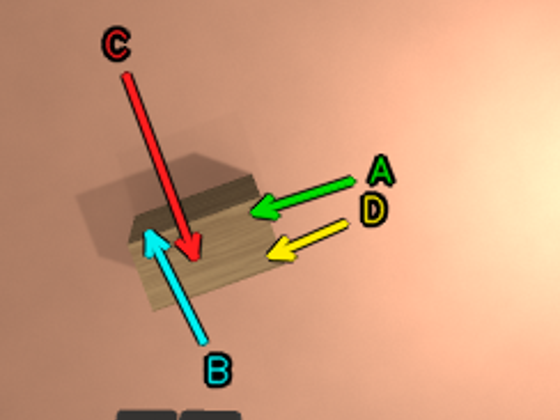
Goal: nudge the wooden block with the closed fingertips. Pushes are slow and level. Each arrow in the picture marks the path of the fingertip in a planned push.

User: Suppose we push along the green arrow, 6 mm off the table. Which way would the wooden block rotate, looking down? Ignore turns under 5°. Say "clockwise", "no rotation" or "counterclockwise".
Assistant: no rotation
